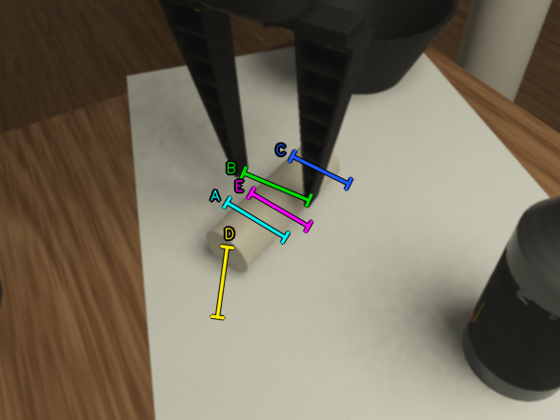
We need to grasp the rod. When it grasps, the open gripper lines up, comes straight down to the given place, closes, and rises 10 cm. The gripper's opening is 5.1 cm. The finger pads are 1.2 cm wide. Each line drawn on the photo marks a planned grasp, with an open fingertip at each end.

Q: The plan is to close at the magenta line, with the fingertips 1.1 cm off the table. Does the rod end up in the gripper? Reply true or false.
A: true
